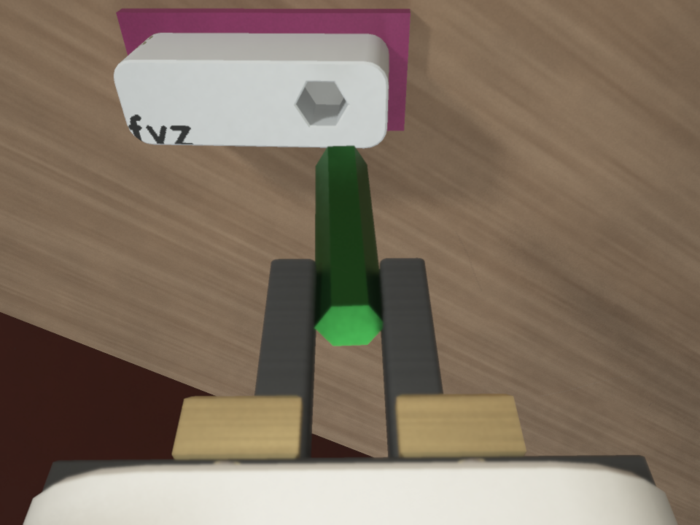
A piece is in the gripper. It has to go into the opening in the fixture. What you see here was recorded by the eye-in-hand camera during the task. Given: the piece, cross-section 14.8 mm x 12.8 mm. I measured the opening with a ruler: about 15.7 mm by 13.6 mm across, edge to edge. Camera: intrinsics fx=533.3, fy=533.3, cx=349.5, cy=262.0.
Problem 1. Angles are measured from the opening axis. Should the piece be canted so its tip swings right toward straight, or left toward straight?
Right
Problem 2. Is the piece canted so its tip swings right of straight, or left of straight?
Left
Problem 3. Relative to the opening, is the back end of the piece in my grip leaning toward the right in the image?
Yes
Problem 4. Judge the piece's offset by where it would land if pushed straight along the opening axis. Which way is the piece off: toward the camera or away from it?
Away from the camera, 9 mm.
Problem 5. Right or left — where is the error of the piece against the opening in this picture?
Right
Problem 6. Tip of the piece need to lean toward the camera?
No
